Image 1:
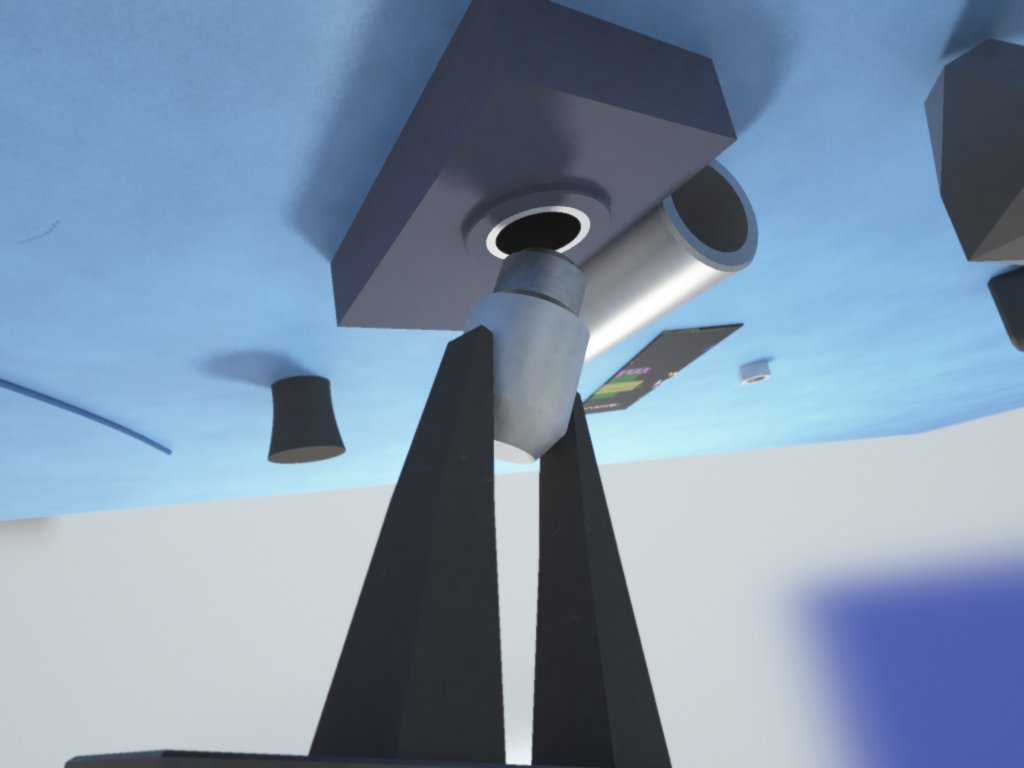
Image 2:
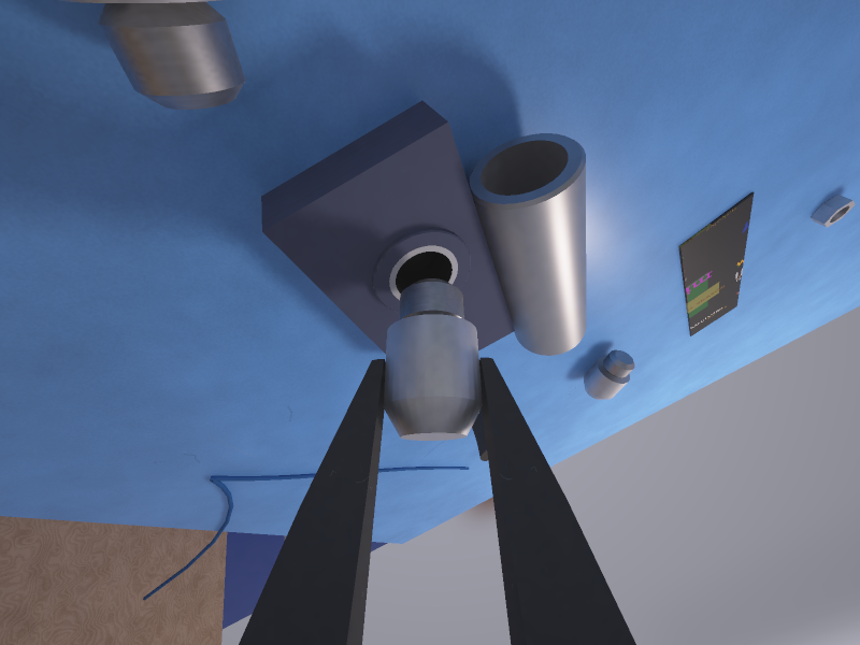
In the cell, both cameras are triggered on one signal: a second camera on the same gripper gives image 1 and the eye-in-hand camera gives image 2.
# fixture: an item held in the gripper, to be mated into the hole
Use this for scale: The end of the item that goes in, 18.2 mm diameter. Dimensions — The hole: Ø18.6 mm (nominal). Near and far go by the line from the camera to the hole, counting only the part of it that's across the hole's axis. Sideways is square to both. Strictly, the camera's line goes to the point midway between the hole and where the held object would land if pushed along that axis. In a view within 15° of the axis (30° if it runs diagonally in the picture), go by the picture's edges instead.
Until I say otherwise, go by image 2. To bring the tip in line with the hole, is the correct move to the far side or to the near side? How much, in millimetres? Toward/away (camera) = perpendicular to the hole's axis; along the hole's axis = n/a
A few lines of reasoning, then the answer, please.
Image 2: tip at [431, 290], hole at [424, 276]
Image 1: tip at [547, 265], hole at [538, 235]
Let g be the gap along the axis, d the offset away from image 2's camera, and s the offset to the right in image 2
s ≈ -0.1 mm
In image 2 it looks 4.4 mm out along the axis: 0.68 g + 0.73 d = 4.4
In image 1 it looks 0.6 mm across the axis (right is positive): -0.63 d + 0.78 s = 0.6
Solving: g = 7.6 mm, d = -1.1 mm
=> far side, 1.1 mm

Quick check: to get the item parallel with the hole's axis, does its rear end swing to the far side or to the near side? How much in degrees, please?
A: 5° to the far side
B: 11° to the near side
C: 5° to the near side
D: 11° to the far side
B

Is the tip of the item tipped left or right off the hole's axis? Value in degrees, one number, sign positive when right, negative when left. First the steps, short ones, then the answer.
Tip at [431, 290]
30 mm back along its center line: [432, 392]
If it were straight, that would be at [474, 370]
The difference has a component of 48.6 px left
At about 4.08 px/mm, that's 48.6 / 4.08 = 11.9 mm
Its rear end leans asin(11.9 / 30) = 23° that way, so its tip points right
=> 23
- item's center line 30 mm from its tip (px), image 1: [509, 397]
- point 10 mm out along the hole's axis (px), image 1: [547, 278]
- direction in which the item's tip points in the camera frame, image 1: [0.26, -0.91, 0.32]
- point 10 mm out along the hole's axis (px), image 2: [435, 297]
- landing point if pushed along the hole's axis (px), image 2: [423, 274]
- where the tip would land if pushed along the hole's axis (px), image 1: [540, 232]
